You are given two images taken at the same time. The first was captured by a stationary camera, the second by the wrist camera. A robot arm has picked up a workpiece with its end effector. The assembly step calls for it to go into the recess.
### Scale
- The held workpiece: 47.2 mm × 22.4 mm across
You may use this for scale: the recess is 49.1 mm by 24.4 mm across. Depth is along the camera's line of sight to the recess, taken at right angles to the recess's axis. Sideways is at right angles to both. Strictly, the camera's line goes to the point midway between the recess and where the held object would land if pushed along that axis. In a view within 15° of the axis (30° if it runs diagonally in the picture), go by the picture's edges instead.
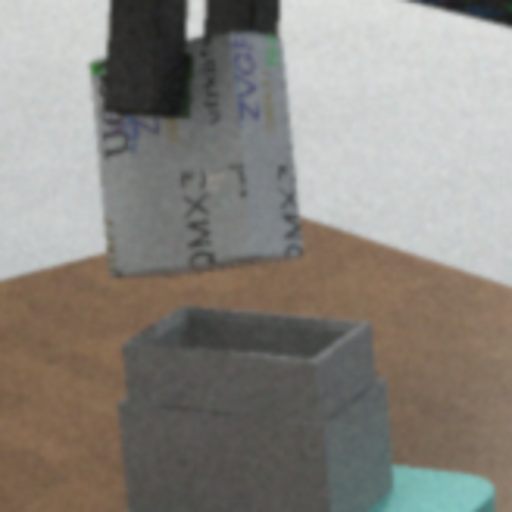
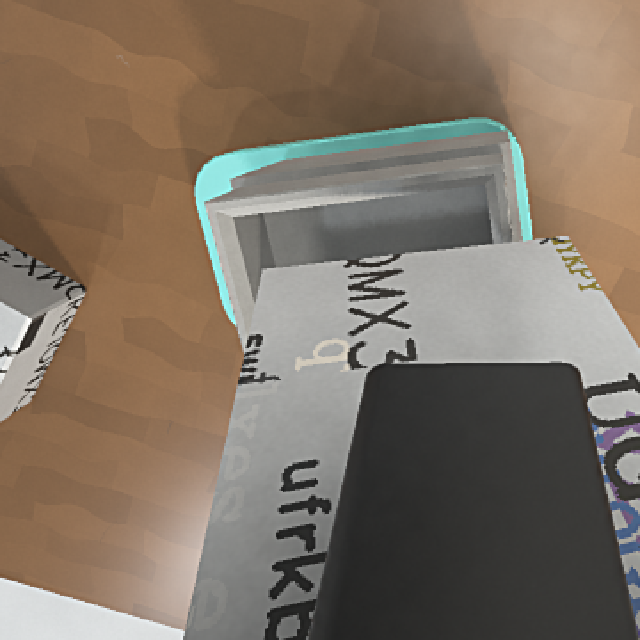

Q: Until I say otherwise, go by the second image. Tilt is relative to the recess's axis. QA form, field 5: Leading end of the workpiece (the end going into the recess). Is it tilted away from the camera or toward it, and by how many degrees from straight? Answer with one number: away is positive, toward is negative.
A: -8.8°

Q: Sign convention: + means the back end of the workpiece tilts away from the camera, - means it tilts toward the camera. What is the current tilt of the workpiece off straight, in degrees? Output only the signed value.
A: +8.8

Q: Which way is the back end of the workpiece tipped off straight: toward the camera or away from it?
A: The back end is tipped away from the camera.

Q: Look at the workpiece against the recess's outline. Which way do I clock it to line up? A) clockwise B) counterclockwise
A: B

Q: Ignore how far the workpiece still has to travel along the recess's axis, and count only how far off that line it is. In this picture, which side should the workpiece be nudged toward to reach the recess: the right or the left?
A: It should be nudged toward the left.

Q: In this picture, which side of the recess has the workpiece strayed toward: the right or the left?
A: It has strayed toward the right.

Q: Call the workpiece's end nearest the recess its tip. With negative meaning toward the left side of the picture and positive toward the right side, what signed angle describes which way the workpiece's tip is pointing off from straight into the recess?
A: -19.5°

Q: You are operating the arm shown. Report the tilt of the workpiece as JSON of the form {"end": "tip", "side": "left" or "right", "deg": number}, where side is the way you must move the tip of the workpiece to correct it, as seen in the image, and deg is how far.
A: {"end": "tip", "side": "right", "deg": 19.5}
